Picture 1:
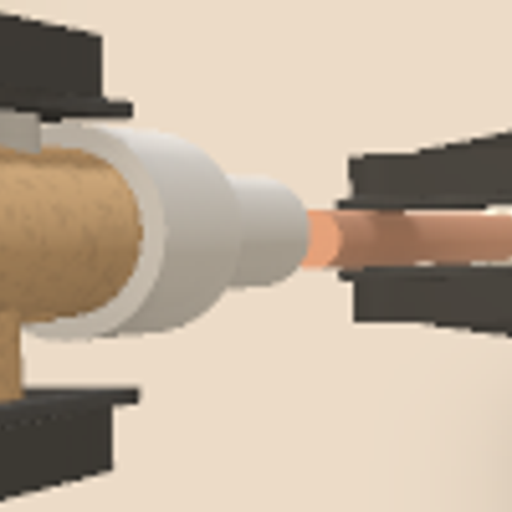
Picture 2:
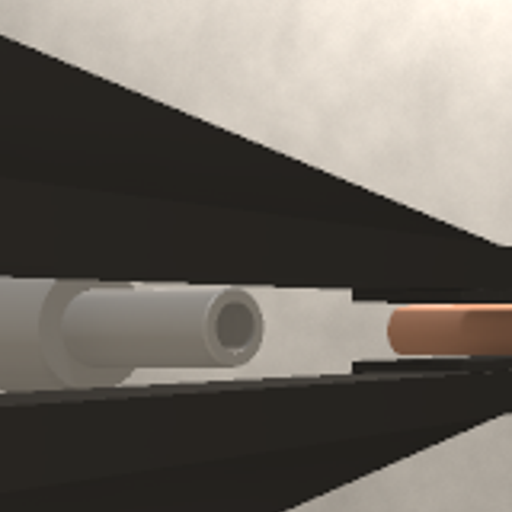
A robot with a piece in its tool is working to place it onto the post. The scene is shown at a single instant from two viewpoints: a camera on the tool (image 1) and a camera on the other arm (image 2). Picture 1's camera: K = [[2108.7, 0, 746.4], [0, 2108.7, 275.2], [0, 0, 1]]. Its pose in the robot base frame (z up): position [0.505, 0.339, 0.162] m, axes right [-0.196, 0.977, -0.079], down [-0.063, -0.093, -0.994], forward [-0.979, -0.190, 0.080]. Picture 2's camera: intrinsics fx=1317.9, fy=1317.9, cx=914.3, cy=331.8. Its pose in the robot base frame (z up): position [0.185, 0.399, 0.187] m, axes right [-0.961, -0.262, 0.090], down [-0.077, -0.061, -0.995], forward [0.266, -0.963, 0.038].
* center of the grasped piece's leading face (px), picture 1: (259, 231)
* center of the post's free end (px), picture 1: (311, 239)
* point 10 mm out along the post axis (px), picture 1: (273, 240)
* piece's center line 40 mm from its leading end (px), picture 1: (44, 232)
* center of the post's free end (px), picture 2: (403, 331)
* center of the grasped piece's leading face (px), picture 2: (235, 327)
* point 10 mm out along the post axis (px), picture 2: (337, 331)
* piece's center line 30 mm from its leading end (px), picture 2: (54, 329)
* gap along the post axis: 2.25 cm
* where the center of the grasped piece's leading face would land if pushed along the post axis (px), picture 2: (382, 325)
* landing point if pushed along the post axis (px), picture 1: (347, 231)
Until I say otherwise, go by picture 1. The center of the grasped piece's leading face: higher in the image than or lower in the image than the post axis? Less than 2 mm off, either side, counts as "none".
none
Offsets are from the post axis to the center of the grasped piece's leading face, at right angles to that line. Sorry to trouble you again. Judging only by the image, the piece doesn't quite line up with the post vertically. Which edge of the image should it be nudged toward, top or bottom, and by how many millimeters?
Bottom, 0.8 mm
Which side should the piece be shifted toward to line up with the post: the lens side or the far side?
the far side
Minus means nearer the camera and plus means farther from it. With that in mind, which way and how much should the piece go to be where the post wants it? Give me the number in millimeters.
+4.1 mm
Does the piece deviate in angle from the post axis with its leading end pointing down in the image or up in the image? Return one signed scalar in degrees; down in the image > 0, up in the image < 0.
0
